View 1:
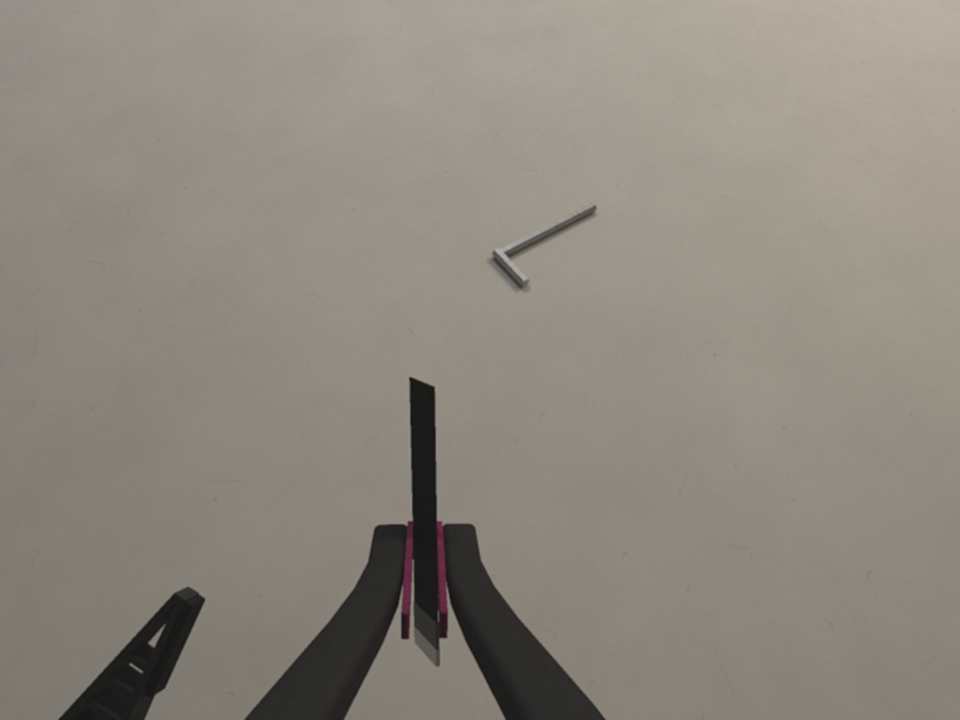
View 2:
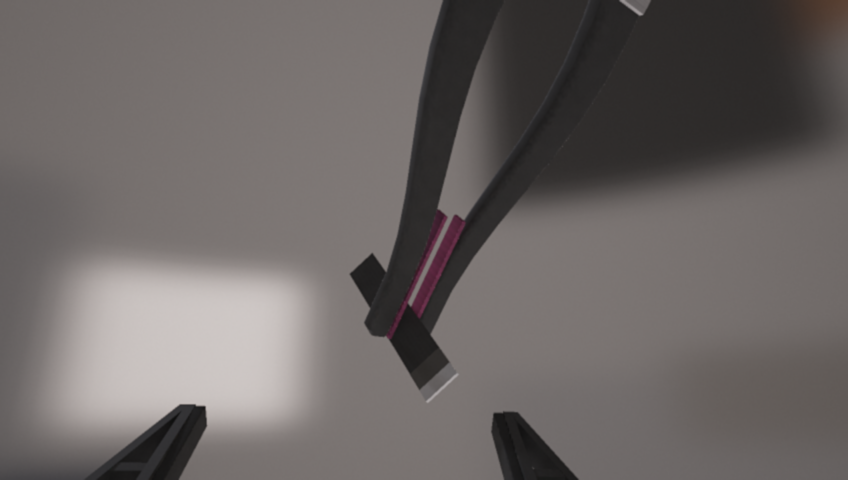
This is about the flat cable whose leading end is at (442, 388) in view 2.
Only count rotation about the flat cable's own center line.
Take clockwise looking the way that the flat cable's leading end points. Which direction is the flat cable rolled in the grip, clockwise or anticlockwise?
Anticlockwise

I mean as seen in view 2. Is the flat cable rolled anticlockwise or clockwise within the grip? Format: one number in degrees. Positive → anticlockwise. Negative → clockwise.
-27
